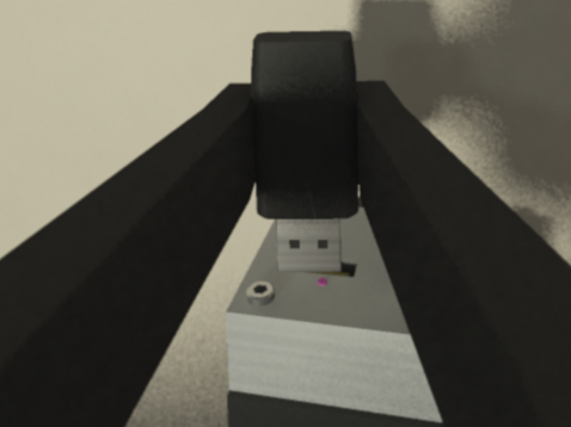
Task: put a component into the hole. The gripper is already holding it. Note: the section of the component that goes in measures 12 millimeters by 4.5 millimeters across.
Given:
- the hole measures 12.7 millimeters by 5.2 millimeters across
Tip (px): (309, 265)
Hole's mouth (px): (327, 267)
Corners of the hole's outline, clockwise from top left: (302, 257), (357, 263), (354, 277), (296, 271)
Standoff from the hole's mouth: 10.6 mm
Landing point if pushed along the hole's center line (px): (311, 315)
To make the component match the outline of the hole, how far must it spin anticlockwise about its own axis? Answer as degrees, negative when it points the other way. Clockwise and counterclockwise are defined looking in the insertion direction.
-10
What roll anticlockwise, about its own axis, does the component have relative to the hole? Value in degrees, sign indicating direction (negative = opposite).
10
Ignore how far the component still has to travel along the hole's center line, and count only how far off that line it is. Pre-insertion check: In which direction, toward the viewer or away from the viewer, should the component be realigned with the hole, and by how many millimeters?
Away from the viewer, 15.3 mm
